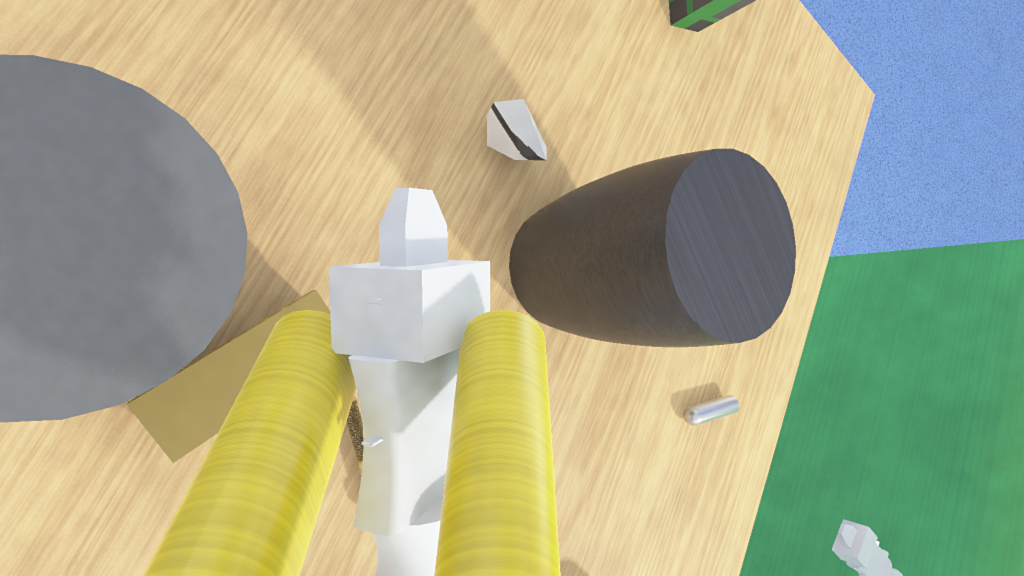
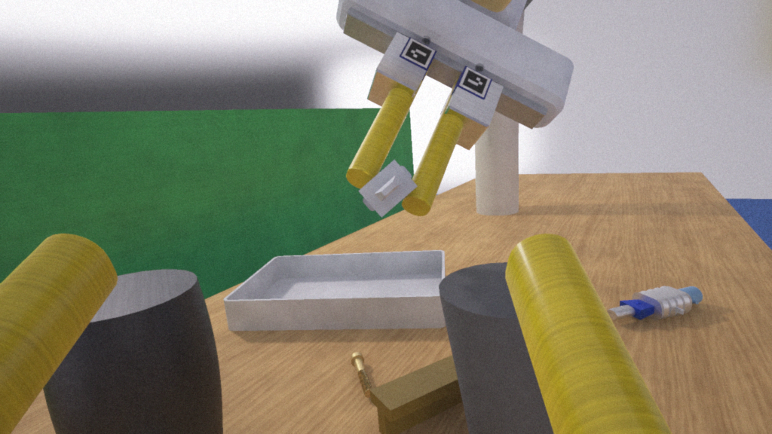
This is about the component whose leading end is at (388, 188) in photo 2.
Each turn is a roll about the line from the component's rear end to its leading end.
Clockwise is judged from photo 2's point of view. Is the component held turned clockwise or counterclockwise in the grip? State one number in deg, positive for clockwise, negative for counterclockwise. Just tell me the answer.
22.9
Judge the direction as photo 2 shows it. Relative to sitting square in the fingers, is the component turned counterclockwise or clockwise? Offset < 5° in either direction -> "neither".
clockwise
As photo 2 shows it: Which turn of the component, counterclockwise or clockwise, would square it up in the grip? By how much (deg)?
22.9° counterclockwise
